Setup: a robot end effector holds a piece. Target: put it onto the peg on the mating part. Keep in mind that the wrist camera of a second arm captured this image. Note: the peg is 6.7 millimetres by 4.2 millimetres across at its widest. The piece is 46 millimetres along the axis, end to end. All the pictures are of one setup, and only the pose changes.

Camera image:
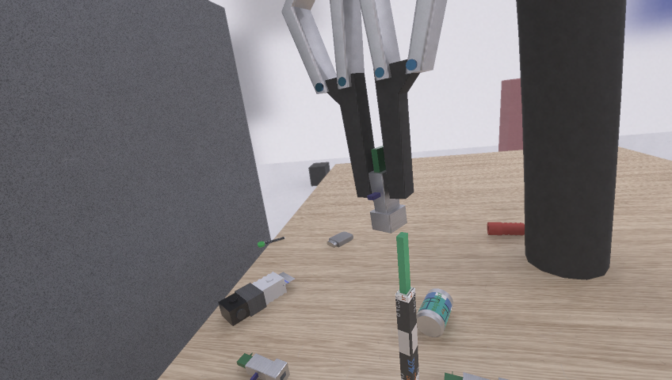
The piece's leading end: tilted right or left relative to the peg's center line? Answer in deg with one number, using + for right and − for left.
3

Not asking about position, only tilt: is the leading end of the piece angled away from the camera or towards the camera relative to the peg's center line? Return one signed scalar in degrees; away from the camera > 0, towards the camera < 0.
-2

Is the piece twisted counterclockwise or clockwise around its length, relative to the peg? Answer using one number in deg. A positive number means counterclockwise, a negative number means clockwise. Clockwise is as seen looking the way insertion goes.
-10

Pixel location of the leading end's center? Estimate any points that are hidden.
x=389, y=226

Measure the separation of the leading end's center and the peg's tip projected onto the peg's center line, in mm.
4.0 mm

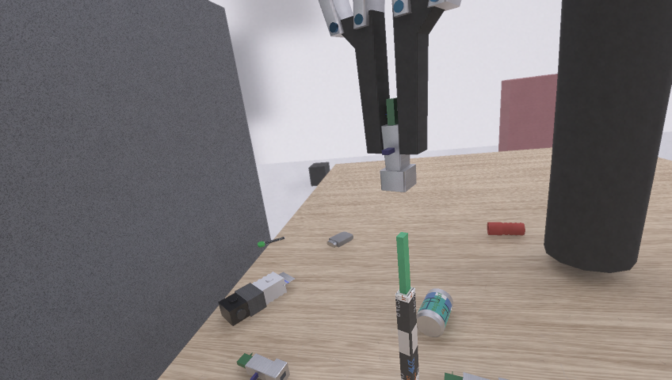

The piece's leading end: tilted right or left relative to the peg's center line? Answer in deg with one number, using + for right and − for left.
0

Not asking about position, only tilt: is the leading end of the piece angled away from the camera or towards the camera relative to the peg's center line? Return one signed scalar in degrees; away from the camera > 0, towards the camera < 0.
0

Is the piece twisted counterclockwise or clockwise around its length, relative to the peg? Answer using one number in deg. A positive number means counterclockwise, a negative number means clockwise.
0

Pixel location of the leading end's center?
x=399, y=187

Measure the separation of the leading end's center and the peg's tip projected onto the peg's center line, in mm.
28.3 mm

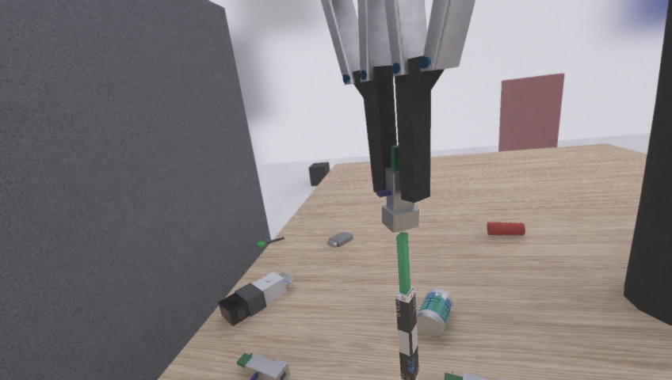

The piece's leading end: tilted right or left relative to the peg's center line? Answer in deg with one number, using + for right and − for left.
-4

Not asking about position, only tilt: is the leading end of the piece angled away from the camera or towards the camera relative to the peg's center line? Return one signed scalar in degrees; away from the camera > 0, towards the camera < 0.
4

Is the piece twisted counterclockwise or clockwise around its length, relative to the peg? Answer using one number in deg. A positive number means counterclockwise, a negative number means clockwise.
-37

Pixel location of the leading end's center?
x=399, y=224

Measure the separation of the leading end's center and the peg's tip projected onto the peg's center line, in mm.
5.1 mm
